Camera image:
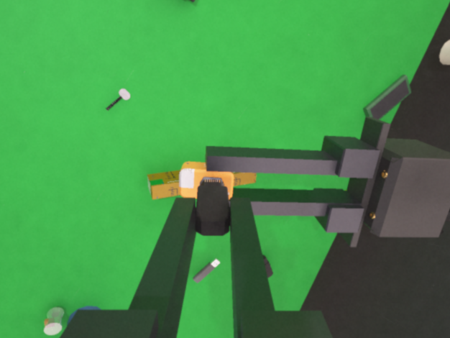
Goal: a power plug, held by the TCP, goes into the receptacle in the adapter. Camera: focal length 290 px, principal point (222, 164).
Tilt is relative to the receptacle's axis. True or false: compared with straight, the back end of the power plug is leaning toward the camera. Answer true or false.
false

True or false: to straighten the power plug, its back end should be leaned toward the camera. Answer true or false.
true

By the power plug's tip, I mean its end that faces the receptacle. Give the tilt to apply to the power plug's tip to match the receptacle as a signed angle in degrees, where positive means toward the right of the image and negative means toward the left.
+3°

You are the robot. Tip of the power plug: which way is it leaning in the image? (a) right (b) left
b
